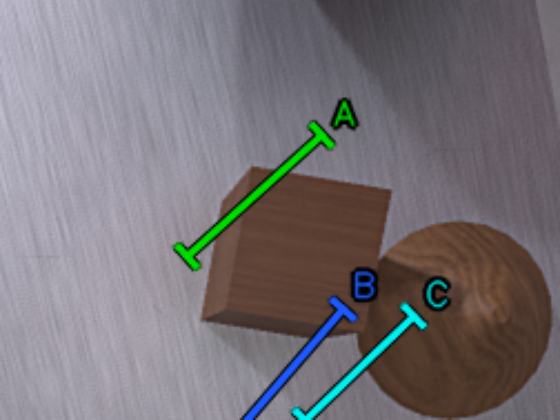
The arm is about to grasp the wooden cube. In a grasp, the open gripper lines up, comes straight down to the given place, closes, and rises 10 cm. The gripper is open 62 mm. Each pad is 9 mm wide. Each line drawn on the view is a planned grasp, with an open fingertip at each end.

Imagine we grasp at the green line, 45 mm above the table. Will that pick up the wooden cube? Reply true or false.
false
